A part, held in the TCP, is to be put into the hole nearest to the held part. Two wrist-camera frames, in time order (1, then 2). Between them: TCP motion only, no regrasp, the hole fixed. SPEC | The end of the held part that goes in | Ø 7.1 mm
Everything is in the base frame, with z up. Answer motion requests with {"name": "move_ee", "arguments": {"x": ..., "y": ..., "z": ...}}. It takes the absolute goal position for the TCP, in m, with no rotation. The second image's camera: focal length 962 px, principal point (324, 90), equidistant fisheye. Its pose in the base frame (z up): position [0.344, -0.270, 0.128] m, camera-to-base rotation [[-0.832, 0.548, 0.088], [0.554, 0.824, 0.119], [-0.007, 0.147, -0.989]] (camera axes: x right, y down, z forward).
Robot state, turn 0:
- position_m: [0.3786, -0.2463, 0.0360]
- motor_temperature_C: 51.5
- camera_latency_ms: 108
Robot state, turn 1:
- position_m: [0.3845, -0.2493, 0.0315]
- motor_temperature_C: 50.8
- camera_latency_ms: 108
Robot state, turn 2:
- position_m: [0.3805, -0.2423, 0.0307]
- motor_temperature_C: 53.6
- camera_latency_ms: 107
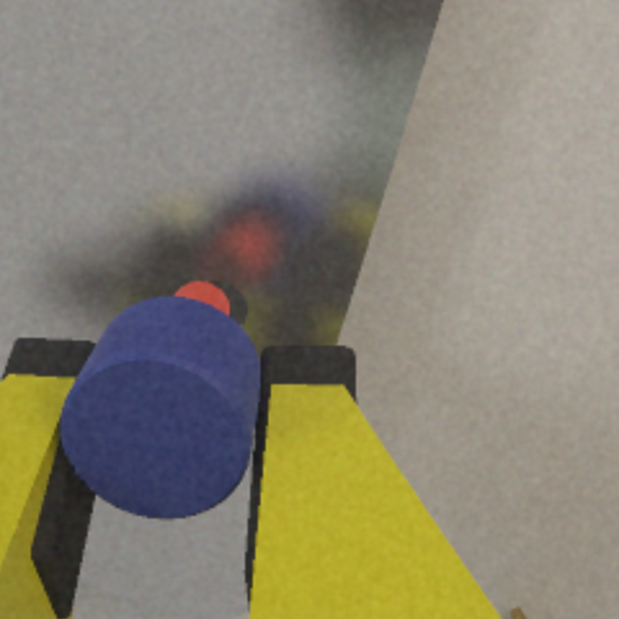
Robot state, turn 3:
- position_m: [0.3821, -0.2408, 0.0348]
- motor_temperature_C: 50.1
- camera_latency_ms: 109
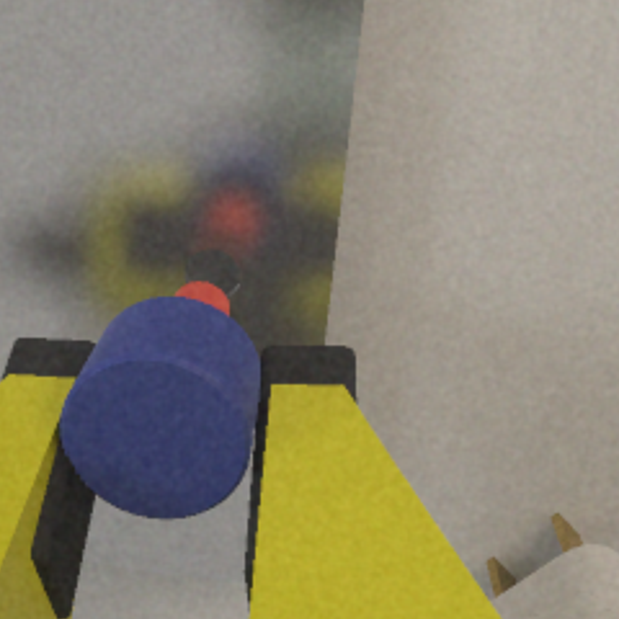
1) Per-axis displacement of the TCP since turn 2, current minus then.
[0.0016, 0.0015, 0.0041]
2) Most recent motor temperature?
50.1 C
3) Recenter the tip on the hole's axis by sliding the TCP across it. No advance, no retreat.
{"name": "move_ee", "arguments": {"x": 0.3821, "y": -0.2408, "z": 0.0348}}
